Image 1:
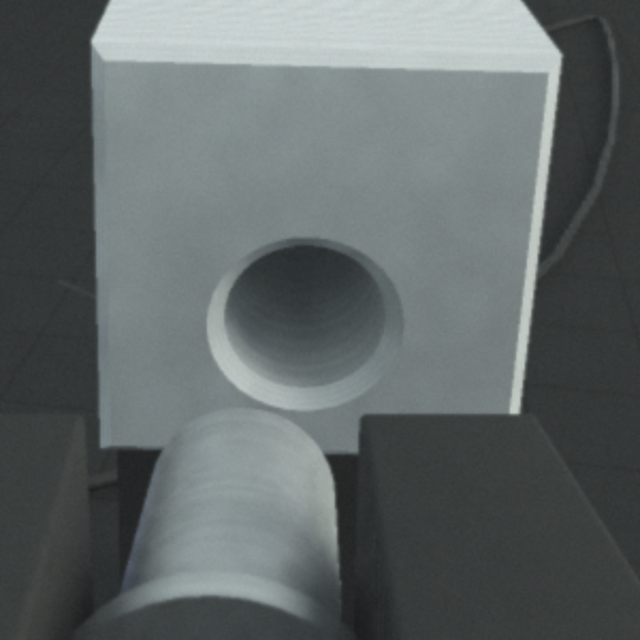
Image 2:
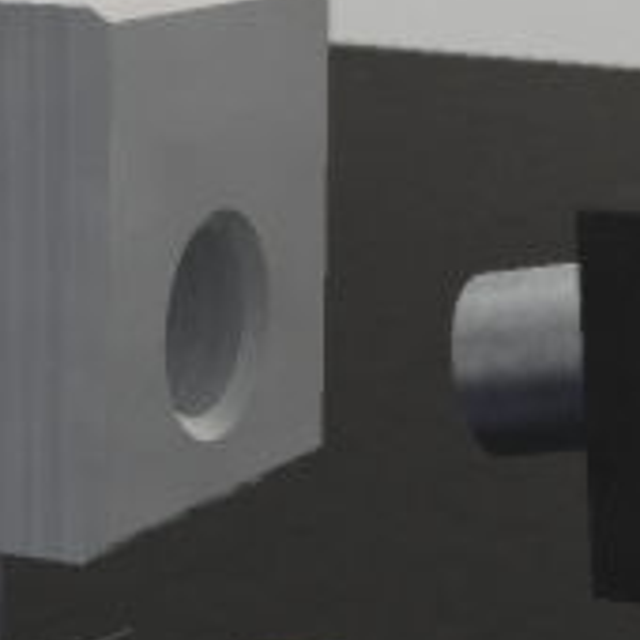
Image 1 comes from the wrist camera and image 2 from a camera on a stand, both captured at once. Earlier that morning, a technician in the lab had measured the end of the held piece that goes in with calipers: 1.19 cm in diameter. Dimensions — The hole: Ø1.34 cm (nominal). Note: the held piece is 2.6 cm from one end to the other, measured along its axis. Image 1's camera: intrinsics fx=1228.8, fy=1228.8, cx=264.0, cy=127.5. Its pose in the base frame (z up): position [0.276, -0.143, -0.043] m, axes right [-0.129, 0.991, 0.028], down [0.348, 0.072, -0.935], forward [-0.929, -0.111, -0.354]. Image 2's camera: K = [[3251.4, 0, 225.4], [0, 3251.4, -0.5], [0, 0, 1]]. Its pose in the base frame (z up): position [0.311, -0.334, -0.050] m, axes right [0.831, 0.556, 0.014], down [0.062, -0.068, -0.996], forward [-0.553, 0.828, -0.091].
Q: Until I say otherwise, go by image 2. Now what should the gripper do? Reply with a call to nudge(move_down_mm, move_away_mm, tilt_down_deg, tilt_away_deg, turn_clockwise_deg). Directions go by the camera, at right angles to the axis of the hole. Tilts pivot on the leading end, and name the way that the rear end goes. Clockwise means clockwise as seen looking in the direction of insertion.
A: nudge(-0.8, 4.7, 11, 5, 0)

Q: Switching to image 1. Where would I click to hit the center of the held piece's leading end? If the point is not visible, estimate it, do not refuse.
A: (242,495)

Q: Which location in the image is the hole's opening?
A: (305,326)

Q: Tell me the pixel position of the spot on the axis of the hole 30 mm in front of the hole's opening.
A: (320,583)

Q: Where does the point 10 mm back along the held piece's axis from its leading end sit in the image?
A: (233,574)

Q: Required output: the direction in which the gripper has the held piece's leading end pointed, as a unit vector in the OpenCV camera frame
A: [0.03, -0.15, 0.99]

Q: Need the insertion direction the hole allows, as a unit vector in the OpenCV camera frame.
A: [0.00, -0.35, 0.94]

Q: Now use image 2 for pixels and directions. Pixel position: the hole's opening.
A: (218,324)

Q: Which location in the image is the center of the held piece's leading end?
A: (493,365)

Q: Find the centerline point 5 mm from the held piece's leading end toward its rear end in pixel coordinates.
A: (563,358)

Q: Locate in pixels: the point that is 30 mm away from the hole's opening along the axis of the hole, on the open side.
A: (629,369)

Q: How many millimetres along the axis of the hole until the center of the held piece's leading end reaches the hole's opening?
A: 22 mm

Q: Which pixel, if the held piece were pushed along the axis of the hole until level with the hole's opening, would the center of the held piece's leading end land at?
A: (187,332)

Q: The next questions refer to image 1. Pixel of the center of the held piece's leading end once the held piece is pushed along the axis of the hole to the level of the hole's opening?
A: (247,322)
